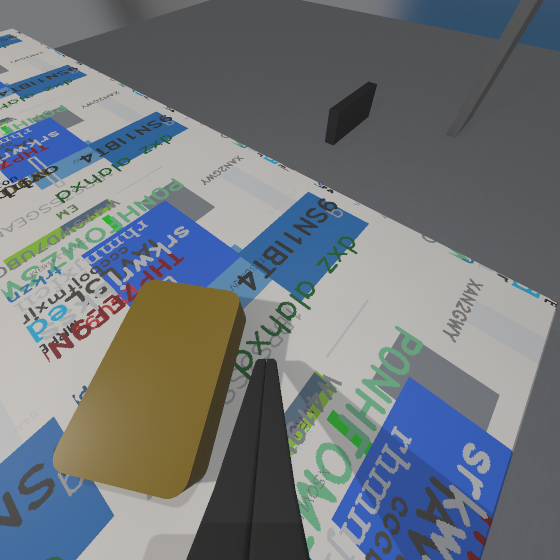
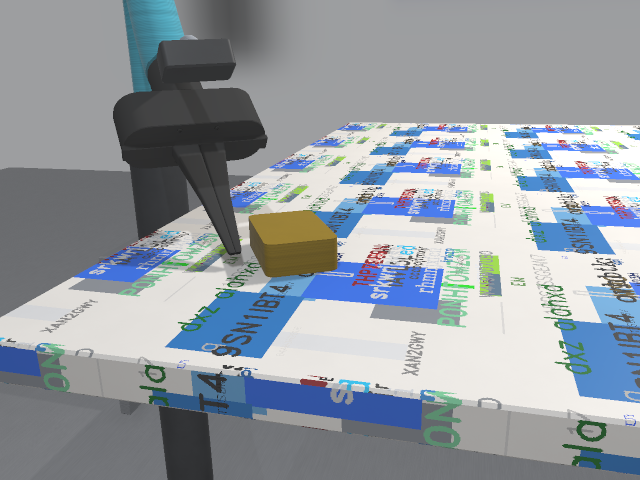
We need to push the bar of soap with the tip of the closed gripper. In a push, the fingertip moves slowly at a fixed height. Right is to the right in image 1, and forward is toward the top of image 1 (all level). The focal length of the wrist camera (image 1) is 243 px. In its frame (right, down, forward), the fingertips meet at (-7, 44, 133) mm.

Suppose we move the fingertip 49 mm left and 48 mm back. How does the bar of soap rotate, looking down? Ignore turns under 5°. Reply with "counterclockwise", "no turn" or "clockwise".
clockwise

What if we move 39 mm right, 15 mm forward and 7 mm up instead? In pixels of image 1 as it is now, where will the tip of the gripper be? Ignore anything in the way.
(337, 329)

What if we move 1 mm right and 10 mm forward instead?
(269, 343)

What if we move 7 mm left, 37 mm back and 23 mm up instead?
(242, 445)
